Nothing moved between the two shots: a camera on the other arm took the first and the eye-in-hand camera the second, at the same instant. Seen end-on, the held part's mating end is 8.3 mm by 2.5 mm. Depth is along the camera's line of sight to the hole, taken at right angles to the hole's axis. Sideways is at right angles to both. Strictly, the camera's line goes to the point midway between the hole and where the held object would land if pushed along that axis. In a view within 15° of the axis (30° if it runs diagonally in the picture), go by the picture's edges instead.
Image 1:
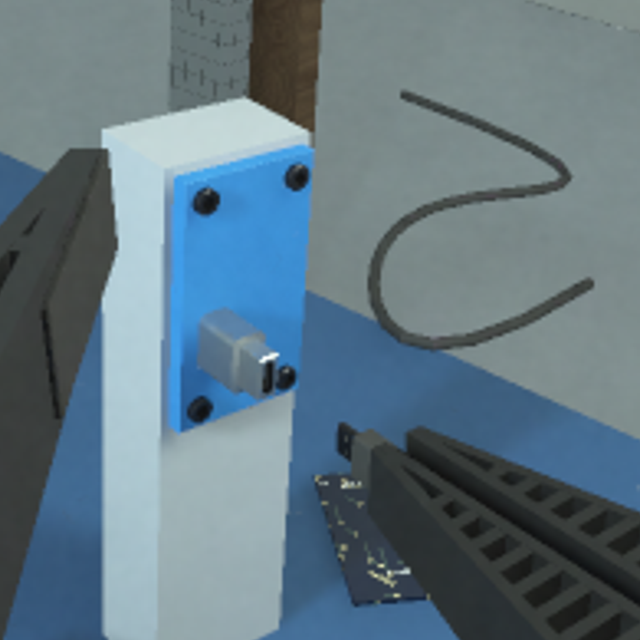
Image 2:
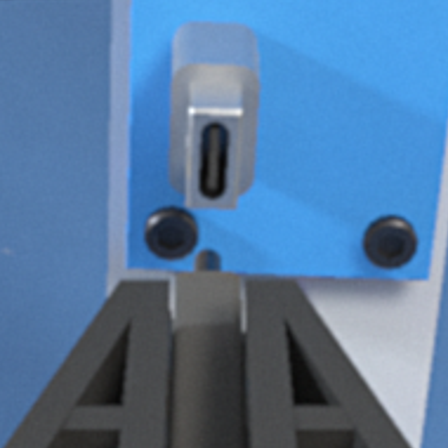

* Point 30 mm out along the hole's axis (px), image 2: (214, 295)
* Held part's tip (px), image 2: (207, 288)
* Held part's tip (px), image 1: (340, 436)
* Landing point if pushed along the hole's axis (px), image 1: (266, 381)
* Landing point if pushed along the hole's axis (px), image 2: (207, 168)
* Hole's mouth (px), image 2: (213, 161)
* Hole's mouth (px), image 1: (268, 378)

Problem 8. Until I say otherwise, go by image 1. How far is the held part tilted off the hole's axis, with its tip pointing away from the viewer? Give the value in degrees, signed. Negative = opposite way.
0

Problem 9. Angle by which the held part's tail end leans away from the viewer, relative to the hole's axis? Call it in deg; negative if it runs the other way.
0
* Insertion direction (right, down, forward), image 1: [-0.65, -0.37, 0.66]
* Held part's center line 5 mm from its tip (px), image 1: (355, 447)
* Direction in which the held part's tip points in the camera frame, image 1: [-0.65, -0.37, 0.66]

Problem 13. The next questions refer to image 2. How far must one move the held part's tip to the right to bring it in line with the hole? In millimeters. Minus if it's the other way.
+0.6

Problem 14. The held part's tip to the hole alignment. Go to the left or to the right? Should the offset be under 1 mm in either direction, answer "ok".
ok
